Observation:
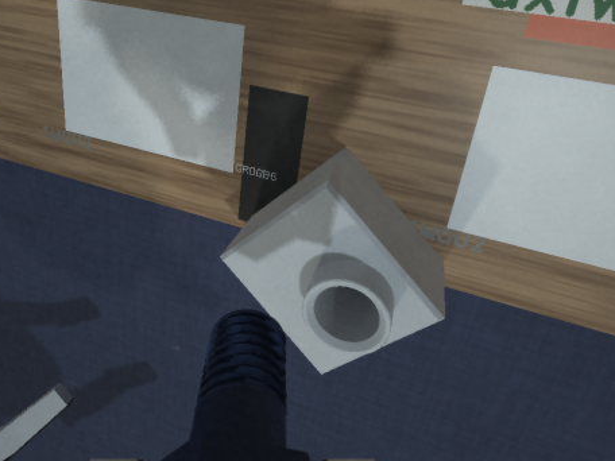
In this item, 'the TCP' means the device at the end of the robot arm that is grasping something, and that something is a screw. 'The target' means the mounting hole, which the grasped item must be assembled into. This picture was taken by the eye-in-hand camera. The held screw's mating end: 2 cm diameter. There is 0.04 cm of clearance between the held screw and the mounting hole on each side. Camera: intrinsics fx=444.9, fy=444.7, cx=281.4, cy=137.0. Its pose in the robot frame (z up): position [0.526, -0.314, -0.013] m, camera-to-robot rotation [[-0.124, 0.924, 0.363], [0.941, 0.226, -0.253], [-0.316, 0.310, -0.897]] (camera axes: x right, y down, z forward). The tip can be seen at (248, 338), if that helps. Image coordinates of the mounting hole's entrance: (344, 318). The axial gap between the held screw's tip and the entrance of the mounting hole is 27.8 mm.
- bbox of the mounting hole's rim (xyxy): [312, 290, 378, 346]

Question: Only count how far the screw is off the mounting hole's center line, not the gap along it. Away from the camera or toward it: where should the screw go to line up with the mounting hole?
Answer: Away from it

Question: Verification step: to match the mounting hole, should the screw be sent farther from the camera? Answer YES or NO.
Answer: YES

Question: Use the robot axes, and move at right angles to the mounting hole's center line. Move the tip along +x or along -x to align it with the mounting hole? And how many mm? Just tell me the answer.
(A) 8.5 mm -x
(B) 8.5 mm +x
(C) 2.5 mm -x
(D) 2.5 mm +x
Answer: B

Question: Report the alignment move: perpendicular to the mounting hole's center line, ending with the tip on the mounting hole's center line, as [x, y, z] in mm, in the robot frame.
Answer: [8.5, 21.8, 0.0]

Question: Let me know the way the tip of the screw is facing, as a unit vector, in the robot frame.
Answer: [0.04, -0.31, -0.95]

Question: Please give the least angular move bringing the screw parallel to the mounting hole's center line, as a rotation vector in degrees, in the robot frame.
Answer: [18, 3, 0]
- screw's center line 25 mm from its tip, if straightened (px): (201, 423)
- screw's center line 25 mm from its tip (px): (239, 429)

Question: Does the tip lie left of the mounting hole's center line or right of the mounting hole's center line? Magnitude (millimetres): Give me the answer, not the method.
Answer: left, 22.9 mm

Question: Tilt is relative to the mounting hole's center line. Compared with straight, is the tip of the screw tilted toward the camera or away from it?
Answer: The tip is tilted 5° away from the camera.

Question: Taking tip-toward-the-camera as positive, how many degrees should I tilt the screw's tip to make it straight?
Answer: 5 degrees

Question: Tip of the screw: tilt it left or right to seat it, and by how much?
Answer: Right by 18°
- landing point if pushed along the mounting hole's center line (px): (281, 275)

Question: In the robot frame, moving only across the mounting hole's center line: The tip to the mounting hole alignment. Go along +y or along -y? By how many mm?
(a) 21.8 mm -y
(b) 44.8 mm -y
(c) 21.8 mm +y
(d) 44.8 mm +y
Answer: c
